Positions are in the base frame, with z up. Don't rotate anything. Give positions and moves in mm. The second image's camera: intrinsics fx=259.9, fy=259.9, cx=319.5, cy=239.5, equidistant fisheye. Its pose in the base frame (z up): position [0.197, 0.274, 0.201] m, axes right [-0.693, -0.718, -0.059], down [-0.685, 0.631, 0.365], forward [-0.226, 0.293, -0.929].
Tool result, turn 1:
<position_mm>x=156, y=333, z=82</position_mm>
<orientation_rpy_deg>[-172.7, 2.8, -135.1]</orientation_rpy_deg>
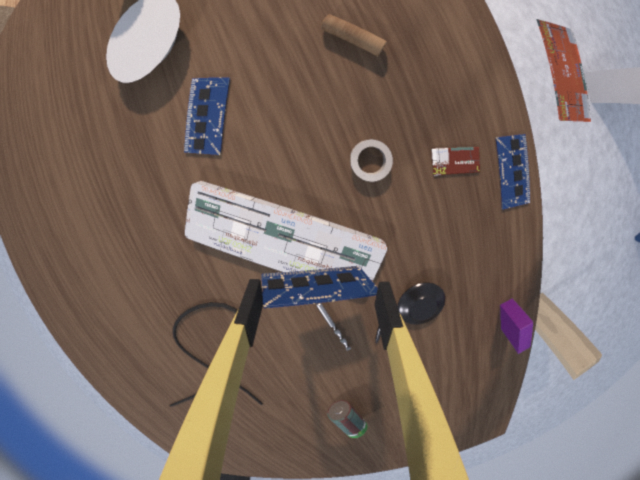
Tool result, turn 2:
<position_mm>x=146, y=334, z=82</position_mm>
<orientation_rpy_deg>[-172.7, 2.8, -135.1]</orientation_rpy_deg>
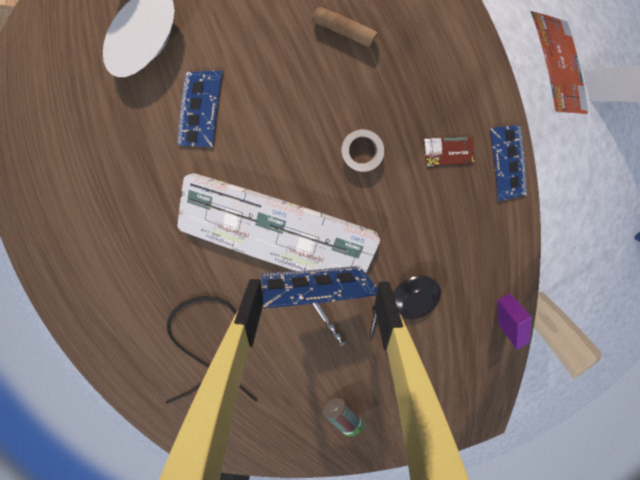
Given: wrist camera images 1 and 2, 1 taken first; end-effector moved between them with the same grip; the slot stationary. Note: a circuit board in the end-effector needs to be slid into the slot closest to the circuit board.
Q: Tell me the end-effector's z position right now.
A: 82 mm
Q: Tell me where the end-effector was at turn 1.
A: x=156, y=333, z=82
